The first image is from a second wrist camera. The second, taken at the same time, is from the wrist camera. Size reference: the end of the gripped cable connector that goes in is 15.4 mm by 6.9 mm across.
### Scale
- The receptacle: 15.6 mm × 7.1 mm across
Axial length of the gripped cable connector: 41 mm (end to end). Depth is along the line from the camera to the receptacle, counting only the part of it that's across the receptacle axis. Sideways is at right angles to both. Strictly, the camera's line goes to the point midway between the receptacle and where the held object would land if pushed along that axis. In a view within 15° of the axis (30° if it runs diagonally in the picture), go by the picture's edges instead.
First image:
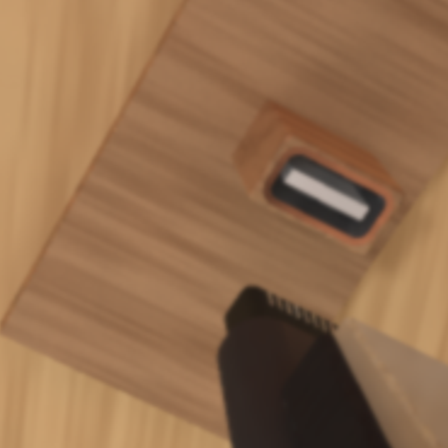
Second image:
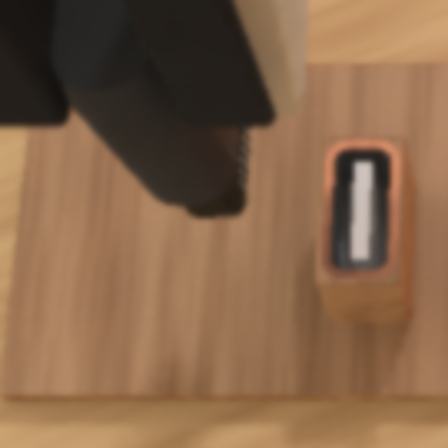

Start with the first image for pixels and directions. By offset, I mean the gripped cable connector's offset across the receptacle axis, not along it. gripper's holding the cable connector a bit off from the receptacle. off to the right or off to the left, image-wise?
to the left
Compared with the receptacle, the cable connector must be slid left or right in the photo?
Right
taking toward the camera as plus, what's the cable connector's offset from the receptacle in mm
-7 mm
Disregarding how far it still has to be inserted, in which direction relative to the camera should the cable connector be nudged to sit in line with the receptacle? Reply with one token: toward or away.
toward
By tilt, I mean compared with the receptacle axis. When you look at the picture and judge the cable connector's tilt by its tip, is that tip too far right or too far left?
The tip is too far right.
